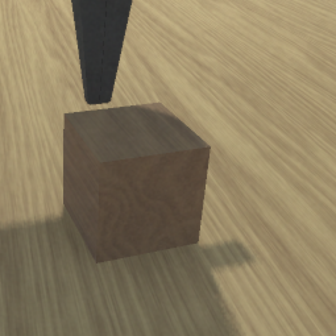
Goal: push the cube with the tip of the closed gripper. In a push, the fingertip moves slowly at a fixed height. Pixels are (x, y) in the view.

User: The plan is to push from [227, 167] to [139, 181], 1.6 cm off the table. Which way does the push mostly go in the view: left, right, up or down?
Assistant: left

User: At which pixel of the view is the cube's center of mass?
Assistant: [130, 177]

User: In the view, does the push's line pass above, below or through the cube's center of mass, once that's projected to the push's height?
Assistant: Above it

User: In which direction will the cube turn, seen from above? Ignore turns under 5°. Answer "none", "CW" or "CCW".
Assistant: CCW
